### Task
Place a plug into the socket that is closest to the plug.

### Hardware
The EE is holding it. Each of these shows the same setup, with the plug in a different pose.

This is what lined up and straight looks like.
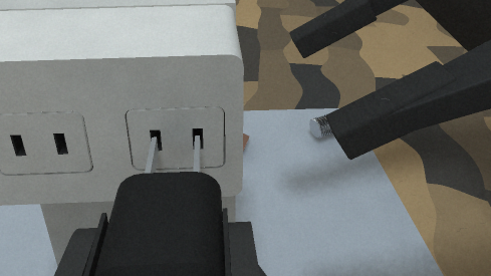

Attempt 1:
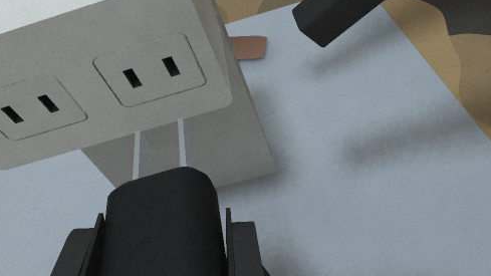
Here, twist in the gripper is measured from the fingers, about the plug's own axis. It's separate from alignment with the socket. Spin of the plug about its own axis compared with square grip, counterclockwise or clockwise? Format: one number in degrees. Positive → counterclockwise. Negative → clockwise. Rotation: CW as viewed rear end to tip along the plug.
14
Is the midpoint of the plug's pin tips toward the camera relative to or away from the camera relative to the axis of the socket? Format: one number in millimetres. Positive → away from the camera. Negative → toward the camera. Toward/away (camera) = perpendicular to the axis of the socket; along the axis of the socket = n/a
8.8
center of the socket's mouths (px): (151, 72)
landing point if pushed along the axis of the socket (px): (163, 92)

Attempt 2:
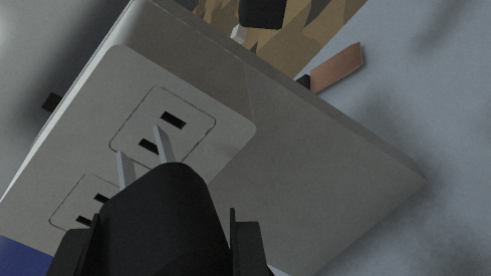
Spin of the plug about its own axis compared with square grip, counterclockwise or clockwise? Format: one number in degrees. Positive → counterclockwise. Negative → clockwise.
29
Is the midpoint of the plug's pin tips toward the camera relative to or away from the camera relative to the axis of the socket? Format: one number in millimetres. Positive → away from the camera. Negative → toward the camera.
-1.7
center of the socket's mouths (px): (162, 133)
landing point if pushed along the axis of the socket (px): (146, 127)

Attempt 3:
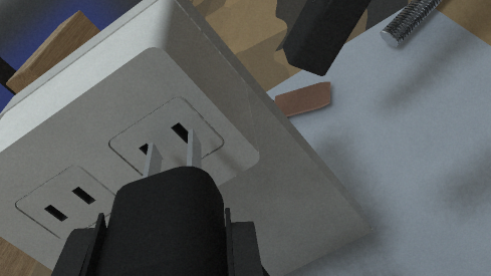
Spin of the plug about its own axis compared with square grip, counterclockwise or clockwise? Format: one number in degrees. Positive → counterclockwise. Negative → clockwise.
20
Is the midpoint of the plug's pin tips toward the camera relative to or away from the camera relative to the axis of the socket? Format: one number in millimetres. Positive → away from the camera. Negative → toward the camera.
-2.7
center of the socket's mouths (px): (166, 143)
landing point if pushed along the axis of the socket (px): (175, 137)
